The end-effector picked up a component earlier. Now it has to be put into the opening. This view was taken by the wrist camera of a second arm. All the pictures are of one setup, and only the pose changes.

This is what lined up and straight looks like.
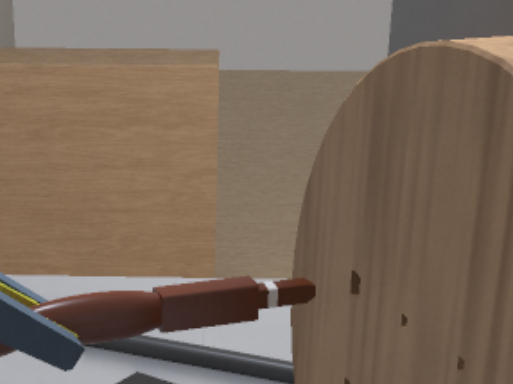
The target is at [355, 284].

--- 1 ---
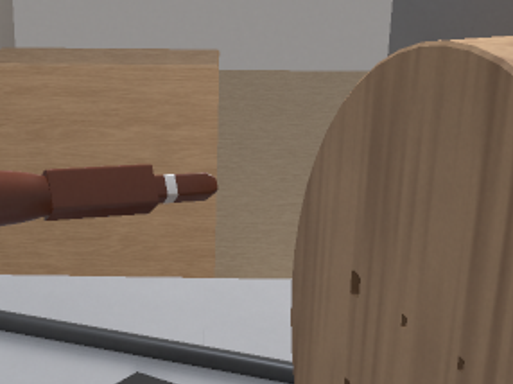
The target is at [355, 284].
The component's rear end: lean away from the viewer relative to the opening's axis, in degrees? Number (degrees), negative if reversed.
-6
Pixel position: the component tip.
[215, 185]
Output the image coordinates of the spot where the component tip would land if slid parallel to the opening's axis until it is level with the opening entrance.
[368, 169]

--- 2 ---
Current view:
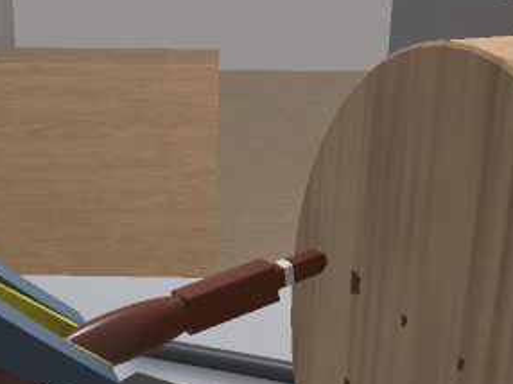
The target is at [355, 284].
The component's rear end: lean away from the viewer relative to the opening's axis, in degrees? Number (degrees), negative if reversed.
-8
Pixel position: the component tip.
[324, 259]
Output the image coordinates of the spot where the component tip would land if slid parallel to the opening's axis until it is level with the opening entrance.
[364, 254]

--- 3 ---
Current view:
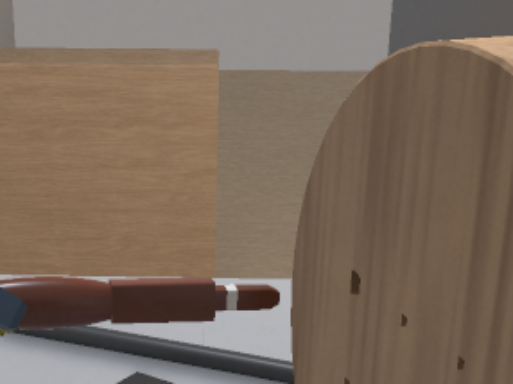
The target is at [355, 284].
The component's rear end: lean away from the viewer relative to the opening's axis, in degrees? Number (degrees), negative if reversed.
8
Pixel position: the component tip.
[278, 297]
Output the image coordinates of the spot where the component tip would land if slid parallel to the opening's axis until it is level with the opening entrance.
[365, 286]

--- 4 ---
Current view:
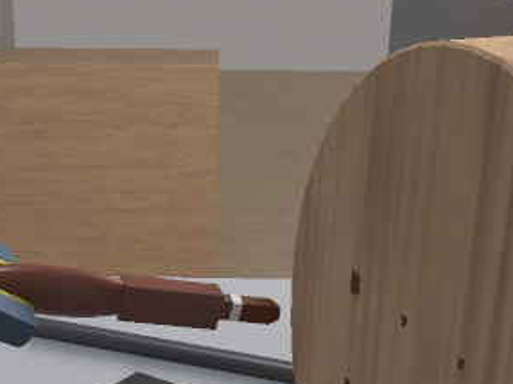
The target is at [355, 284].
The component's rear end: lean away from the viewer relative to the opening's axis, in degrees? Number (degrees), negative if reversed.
1
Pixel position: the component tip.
[278, 313]
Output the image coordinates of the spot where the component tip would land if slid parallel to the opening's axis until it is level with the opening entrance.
[353, 303]

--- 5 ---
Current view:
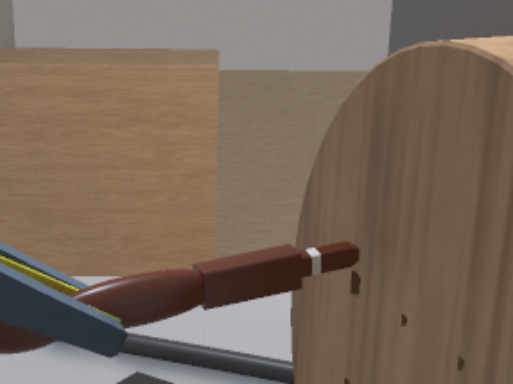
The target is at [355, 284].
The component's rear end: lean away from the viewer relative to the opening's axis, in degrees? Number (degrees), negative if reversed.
2
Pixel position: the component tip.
[357, 253]
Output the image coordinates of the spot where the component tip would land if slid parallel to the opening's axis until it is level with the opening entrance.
[370, 251]

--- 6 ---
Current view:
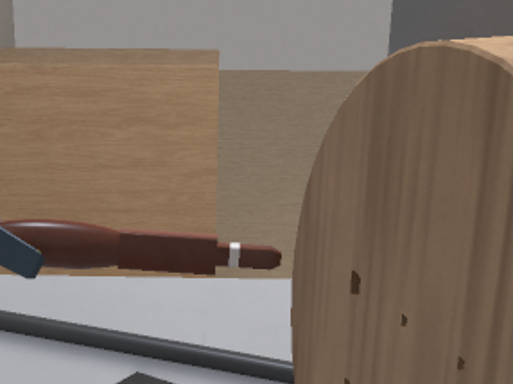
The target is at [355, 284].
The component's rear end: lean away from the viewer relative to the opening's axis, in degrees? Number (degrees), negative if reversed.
19
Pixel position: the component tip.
[280, 259]
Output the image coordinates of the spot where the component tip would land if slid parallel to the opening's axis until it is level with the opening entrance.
[337, 252]
